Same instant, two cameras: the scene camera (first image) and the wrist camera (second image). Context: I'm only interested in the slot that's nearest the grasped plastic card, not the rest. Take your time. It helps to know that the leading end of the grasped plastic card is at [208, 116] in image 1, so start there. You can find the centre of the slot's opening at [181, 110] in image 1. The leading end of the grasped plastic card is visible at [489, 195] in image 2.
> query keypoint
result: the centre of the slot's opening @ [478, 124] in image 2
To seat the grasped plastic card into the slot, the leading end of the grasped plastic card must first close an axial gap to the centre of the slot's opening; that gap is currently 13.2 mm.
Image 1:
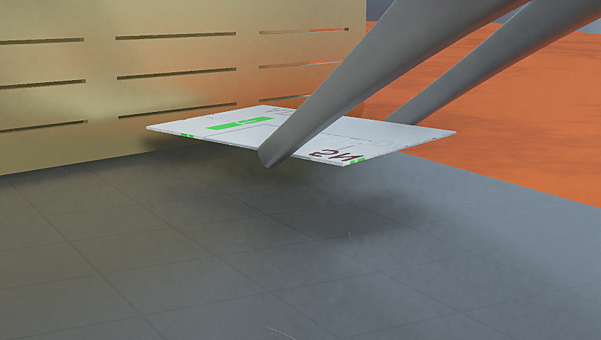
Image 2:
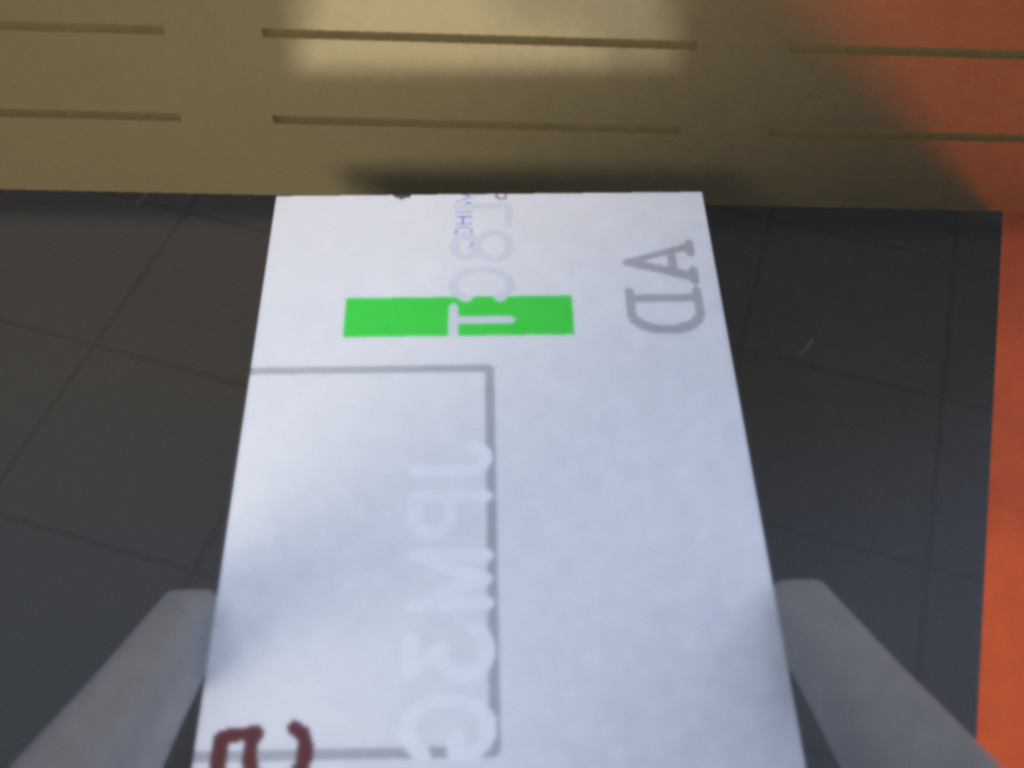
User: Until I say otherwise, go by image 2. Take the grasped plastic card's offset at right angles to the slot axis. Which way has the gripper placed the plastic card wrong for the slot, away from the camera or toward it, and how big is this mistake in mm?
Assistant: Away from the camera, 0.9 mm.
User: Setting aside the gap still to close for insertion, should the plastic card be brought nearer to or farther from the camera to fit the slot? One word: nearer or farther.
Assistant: nearer
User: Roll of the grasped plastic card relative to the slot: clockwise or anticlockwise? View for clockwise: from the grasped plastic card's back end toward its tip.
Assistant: anticlockwise
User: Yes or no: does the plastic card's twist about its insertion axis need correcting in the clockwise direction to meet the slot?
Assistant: Yes
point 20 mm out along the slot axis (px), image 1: [217, 116]
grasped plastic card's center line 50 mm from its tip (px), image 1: [312, 132]
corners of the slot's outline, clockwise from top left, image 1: [120, 115], [234, 102], [234, 105], [121, 119]
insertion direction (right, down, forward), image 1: [-0.73, -0.15, 0.66]
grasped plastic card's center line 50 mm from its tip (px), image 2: [495, 526]
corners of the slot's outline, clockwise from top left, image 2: [280, 115], [673, 125], [672, 133], [281, 123]
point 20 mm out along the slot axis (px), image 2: [479, 227]
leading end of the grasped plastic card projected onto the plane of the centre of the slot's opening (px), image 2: [488, 129]
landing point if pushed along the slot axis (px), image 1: [184, 112]
